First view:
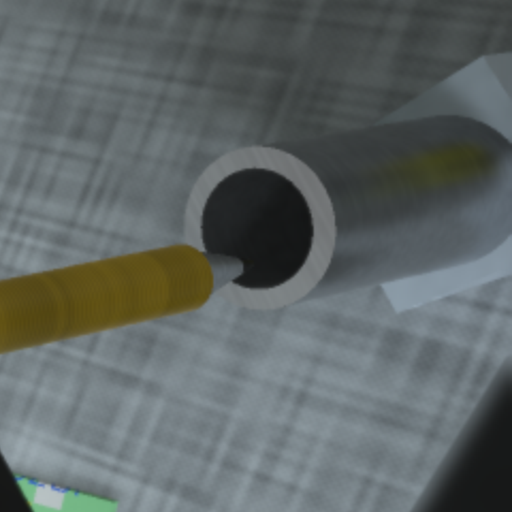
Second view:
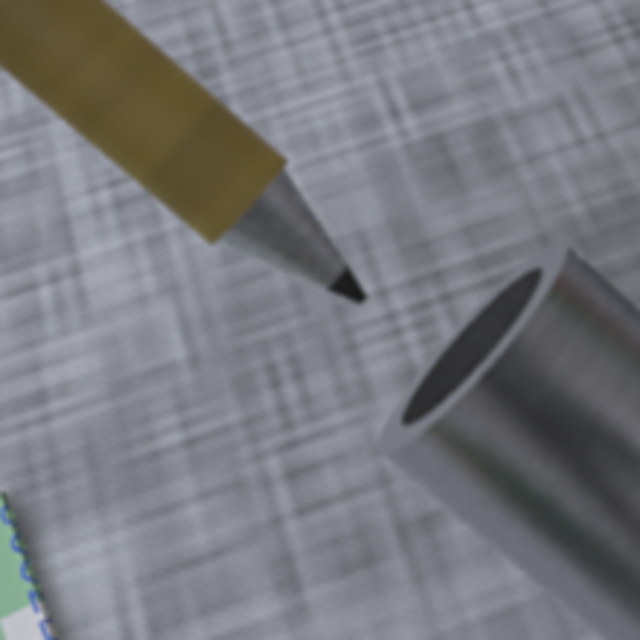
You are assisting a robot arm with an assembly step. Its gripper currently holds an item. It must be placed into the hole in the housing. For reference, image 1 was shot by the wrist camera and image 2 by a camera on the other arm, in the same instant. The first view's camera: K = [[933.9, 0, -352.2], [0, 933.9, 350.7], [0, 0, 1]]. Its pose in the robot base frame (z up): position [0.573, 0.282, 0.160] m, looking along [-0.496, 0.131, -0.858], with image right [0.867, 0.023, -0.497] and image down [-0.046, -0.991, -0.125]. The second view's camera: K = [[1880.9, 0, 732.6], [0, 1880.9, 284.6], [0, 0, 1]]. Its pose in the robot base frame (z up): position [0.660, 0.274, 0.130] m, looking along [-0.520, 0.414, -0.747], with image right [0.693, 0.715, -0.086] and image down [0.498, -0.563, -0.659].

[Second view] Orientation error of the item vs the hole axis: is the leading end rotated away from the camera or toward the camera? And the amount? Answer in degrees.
0°
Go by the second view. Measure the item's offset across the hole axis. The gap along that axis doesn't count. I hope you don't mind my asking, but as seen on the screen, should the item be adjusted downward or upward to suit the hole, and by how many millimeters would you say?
Upward, 2.4 mm
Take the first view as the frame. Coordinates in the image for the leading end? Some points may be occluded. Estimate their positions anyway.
[251, 263]
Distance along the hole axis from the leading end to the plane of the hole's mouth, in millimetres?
8.5 mm
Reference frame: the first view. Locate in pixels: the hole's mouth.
[253, 229]
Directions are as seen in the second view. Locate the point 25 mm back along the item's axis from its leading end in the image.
[56, 36]
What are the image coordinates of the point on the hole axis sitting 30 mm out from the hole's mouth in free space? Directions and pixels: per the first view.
[47, 270]
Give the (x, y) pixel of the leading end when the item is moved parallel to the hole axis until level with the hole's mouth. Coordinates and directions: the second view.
[461, 384]
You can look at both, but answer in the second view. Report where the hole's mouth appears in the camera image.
[471, 345]
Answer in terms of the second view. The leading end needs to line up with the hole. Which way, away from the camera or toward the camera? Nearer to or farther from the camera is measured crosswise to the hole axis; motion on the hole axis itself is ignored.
Away
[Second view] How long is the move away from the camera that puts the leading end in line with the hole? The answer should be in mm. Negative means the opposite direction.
+6.6
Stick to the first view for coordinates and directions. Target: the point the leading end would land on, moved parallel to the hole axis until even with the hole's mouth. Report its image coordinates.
[308, 251]
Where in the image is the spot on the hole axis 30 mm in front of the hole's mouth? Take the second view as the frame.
[131, 51]
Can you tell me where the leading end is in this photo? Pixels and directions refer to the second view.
[364, 300]
